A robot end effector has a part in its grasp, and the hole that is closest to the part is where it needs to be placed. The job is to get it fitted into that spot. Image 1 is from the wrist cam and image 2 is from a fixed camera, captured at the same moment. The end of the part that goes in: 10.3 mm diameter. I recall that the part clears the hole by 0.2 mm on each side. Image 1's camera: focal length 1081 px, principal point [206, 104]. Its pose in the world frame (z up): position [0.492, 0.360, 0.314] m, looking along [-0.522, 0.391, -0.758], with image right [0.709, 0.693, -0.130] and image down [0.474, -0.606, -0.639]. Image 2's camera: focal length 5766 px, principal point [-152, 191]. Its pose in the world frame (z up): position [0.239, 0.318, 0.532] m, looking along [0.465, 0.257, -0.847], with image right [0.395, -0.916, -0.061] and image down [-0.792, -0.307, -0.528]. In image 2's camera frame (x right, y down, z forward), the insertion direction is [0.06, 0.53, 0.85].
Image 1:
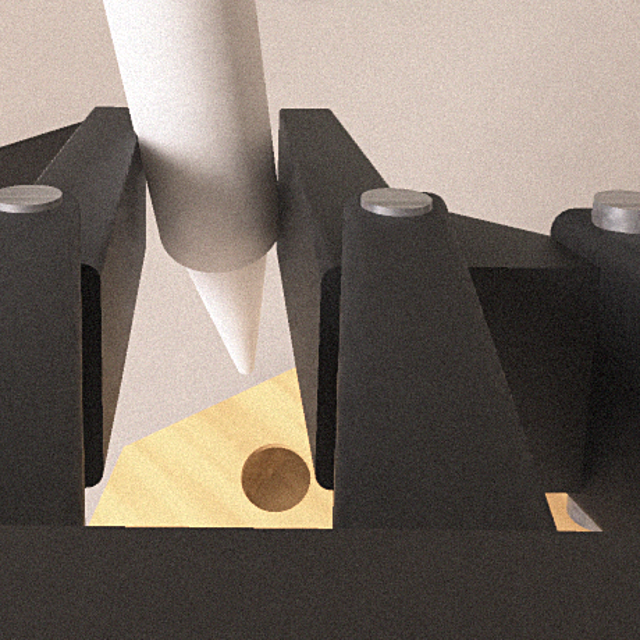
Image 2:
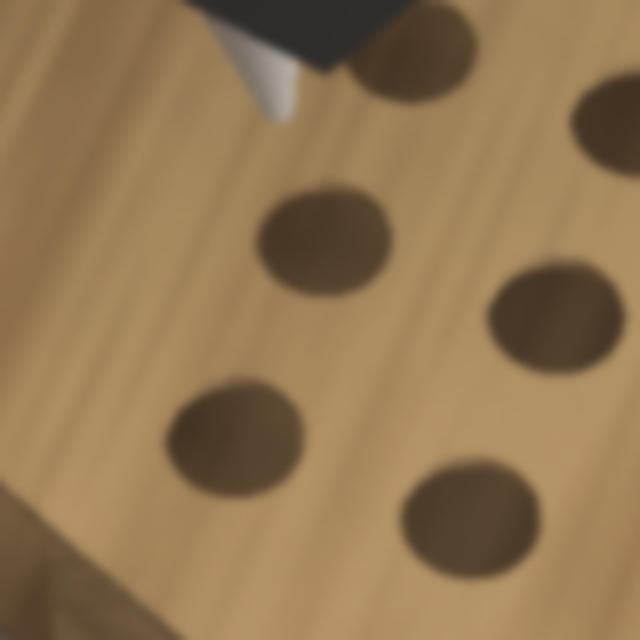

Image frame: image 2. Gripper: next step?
Swing the part's back end 7° right and 3° away from the camera, pivoting on its tip. Move the part 3.2 mm left and 1.3 mm towards the camera. Then guide it straight in.
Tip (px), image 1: [246, 367]
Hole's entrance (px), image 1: [275, 477]
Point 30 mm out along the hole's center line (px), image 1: [257, 391]
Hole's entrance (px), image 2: [234, 437]
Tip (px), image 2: [278, 109]
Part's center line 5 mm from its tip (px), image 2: [269, 73]
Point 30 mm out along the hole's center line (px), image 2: [233, 231]
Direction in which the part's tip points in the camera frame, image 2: [0.18, 0.48, 0.86]
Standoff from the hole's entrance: 44.1 mm
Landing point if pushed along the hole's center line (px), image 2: [277, 422]
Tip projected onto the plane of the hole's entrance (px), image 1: [275, 499]
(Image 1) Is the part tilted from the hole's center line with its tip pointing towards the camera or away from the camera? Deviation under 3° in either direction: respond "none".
Towards
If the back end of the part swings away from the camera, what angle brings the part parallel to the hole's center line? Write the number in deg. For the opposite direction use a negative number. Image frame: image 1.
-7
